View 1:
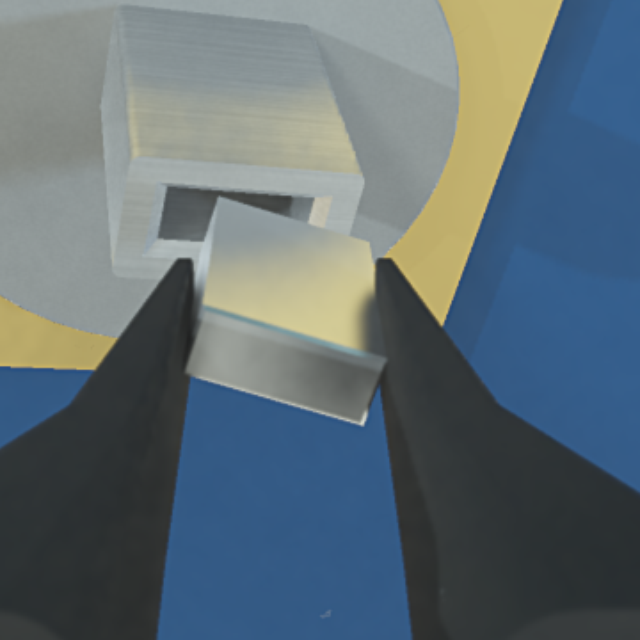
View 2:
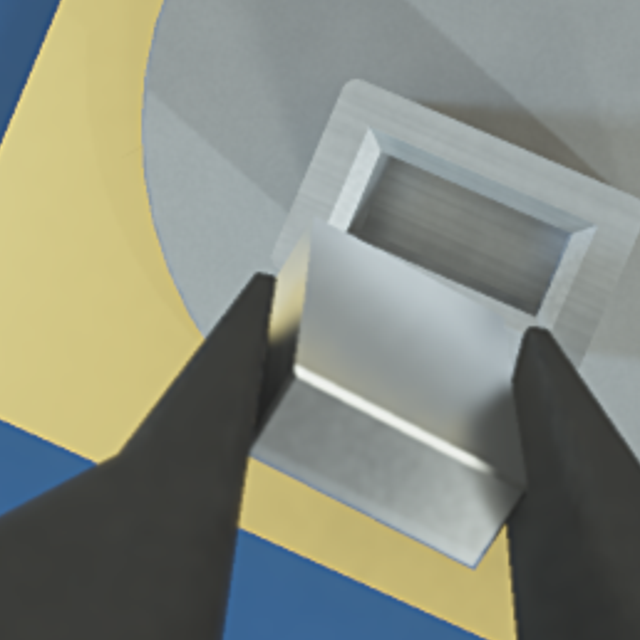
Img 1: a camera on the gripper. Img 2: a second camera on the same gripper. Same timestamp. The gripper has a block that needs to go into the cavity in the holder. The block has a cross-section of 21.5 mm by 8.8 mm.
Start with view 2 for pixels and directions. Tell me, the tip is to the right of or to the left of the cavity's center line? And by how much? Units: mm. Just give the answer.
left, 6.1 mm
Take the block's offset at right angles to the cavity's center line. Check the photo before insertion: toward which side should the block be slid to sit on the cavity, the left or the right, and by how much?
The right, 6.1 mm
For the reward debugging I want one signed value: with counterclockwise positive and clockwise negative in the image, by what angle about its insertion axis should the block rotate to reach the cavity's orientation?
7°
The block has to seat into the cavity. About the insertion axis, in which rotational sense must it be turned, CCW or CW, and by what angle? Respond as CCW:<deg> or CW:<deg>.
CCW:7
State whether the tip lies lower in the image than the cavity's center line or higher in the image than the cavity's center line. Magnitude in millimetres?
lower, 6.1 mm
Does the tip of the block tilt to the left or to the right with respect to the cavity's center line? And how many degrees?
left, 5°
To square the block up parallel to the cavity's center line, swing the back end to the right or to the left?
left
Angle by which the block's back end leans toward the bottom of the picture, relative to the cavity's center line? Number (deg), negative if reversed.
18
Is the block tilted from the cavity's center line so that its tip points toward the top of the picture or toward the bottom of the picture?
up
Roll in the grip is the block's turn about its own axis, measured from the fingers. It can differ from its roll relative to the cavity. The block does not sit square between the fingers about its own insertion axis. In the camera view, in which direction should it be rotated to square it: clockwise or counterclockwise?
Counterclockwise
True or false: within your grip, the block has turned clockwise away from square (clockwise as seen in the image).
True
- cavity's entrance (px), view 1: [237, 226]
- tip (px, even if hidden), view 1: [284, 246]
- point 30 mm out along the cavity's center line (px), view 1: [266, 366]
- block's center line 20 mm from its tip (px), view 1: [284, 307]
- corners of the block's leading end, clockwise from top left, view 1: [221, 199], [364, 243], [345, 292], [204, 250]
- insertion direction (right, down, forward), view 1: [-0.16, -0.59, 0.79]
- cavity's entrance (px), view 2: [457, 234]
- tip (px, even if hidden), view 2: [387, 301]
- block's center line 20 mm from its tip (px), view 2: [387, 388]
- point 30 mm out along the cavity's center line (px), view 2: [439, 245]
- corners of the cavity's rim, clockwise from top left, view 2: [379, 150], [573, 234], [536, 319], [342, 234]
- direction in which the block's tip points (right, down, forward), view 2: [0.00, -0.34, 0.94]
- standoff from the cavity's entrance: 14.7 mm
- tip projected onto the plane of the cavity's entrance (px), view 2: [400, 291]
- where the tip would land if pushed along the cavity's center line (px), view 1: [268, 184]
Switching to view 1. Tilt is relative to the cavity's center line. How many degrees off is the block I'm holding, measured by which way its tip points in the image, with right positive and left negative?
6°
